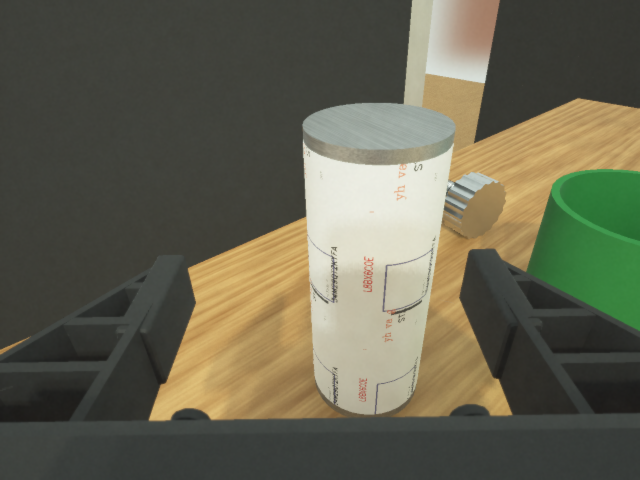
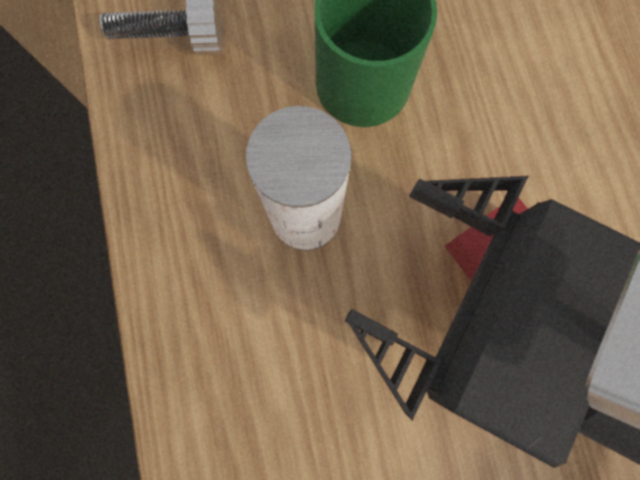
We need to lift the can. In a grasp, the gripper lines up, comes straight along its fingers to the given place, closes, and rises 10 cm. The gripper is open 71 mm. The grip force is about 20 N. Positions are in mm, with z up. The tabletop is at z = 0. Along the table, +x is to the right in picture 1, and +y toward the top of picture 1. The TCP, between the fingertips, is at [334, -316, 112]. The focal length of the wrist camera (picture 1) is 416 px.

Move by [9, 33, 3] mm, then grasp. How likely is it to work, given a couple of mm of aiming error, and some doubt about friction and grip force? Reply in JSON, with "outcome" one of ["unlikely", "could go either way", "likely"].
{"outcome": "unlikely"}

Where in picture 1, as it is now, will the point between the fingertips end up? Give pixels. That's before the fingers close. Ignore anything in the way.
[353, 206]
